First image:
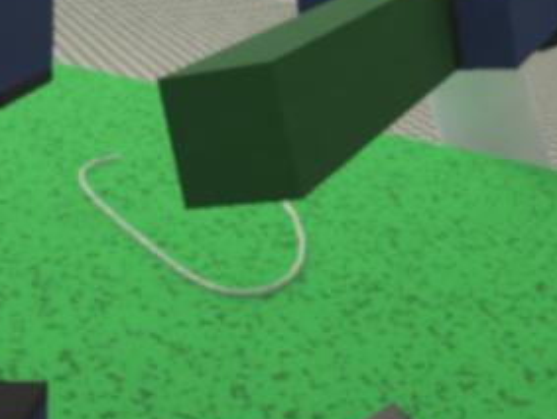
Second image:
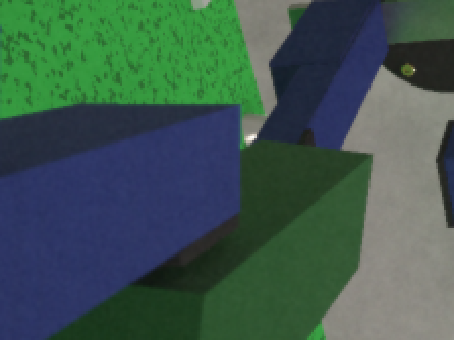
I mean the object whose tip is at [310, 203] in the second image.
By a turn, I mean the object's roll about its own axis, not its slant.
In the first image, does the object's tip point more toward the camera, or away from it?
Toward

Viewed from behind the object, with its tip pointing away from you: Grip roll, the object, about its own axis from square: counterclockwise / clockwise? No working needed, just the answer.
Clockwise

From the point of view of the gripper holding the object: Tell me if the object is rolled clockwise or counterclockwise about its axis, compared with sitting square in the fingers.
Clockwise

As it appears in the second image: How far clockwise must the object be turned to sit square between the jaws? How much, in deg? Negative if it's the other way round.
-6.7

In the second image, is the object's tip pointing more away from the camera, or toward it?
Away
